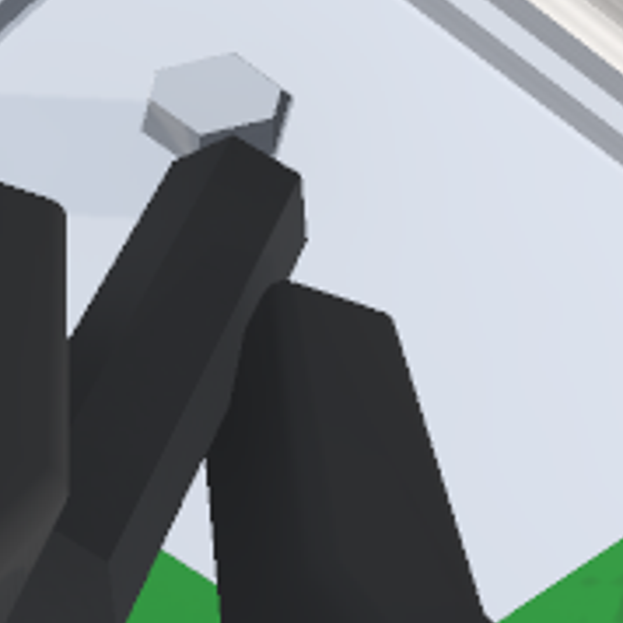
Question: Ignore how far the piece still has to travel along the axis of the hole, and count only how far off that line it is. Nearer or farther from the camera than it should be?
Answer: farther
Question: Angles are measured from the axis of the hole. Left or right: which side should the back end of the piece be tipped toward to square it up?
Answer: Right
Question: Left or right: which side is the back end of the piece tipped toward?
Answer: Left
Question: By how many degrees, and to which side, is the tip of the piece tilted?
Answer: 17° to the right
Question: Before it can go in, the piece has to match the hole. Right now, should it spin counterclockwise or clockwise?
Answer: clockwise
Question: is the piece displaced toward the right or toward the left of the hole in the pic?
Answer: toward the right
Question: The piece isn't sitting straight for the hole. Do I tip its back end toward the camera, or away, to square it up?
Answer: Away
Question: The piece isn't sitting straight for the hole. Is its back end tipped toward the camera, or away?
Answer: Toward
